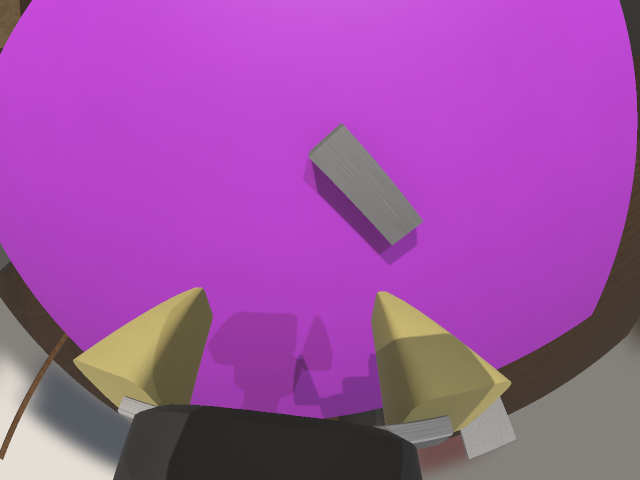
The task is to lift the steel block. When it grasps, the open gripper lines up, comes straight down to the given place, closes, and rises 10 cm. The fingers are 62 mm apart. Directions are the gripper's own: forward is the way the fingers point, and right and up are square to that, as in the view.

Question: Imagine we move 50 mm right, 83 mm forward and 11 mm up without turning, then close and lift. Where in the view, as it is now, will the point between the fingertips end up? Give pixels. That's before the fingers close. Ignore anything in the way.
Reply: [382, 197]

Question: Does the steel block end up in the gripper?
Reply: No

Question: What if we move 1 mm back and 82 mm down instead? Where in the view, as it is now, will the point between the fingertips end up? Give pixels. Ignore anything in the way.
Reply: [298, 402]

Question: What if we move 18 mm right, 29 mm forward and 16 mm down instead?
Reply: [332, 288]

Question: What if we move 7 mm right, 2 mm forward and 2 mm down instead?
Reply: [309, 307]

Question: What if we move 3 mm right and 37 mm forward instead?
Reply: [302, 251]

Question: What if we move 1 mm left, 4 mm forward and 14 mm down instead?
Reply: [288, 323]

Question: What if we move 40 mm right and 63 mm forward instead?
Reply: [369, 227]

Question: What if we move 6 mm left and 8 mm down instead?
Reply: [274, 321]
